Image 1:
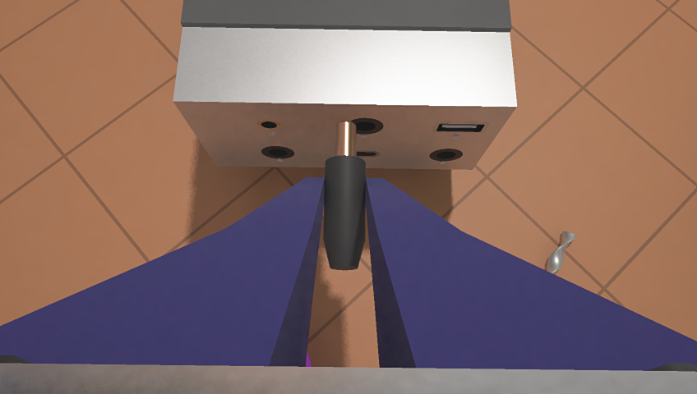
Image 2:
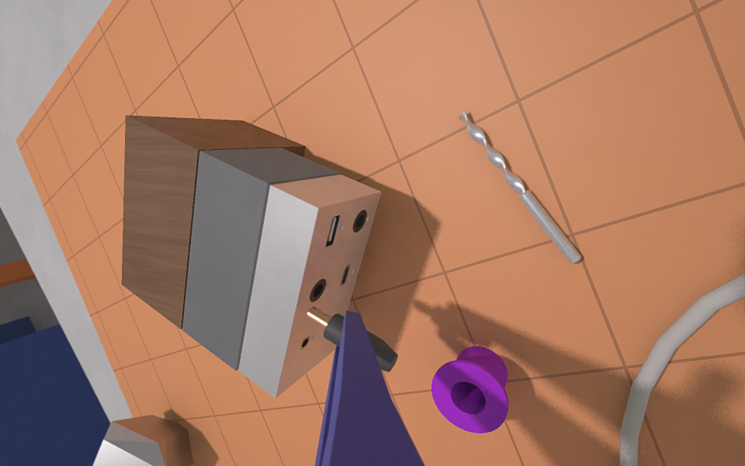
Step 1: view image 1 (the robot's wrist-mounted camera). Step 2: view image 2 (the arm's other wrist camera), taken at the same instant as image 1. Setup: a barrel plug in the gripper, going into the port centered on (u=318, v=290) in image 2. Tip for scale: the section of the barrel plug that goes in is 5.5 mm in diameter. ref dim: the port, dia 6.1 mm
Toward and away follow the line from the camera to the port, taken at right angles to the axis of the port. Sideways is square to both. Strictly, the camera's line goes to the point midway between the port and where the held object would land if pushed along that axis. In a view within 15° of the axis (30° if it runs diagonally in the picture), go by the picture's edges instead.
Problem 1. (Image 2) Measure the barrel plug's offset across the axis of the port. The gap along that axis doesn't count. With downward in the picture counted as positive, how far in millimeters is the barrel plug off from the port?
+9 mm
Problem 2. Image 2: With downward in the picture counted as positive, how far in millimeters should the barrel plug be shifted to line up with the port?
-9 mm
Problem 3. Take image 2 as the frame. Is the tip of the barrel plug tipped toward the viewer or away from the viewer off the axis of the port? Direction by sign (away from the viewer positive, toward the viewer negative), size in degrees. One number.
0
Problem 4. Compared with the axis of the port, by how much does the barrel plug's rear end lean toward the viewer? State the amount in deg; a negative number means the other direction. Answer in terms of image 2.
0
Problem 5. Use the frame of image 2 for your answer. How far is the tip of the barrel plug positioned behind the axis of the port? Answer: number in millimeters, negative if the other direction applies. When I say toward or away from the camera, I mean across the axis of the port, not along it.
-3
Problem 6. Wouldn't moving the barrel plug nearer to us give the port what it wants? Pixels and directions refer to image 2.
No
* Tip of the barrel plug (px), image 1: [345, 123]
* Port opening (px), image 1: [364, 126]
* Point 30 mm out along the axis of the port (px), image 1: [364, 231]
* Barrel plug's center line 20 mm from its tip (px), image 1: [344, 196]
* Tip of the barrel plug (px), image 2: [309, 311]
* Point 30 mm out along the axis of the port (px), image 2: [381, 326]
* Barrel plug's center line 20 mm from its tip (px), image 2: [351, 337]
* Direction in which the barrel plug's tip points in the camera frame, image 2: [-0.84, -0.40, 0.38]
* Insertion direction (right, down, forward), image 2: [-0.84, -0.40, 0.38]
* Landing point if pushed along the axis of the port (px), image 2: [303, 308]
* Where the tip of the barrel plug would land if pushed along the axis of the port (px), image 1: [346, 113]
